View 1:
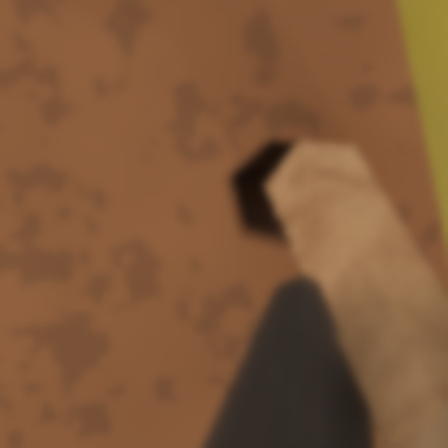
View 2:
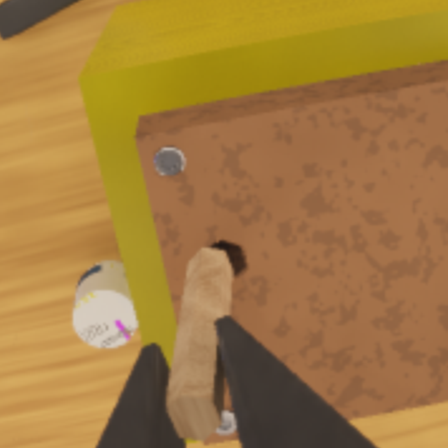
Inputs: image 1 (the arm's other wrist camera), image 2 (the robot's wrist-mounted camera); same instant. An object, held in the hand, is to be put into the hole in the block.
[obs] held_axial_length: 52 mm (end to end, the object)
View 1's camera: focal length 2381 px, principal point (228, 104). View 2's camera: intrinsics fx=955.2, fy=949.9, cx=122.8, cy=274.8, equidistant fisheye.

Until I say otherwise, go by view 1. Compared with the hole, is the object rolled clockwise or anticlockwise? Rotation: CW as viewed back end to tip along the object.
anticlockwise

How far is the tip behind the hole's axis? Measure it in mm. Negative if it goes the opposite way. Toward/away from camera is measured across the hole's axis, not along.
0.0

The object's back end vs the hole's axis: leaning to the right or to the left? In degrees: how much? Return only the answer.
right, 4.7 degrees

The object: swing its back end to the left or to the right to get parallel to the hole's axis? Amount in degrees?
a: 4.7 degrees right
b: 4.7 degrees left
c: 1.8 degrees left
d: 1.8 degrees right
b

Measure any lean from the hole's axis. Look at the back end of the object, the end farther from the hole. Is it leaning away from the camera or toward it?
Toward it

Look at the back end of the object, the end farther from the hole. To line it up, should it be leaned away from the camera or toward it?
Away

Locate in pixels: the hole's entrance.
(285, 194)

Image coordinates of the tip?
(320, 190)

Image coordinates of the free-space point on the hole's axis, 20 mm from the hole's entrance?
(308, 294)

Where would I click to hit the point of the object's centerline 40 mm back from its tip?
(425, 385)

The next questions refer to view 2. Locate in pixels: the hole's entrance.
(224, 261)

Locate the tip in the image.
(210, 266)

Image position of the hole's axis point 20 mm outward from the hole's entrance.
(228, 304)

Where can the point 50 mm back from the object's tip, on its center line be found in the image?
(194, 409)

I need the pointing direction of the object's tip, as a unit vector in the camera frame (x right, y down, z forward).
[0.13, -0.43, 0.89]

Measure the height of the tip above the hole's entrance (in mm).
0.9 mm

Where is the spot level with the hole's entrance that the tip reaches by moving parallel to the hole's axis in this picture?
(210, 264)

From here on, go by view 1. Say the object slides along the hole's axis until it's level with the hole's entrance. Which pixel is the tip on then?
(319, 186)

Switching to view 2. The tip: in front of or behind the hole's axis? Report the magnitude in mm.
behind, 0.3 mm

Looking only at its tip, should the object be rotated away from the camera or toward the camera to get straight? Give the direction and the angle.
Away from the camera, 2.3°
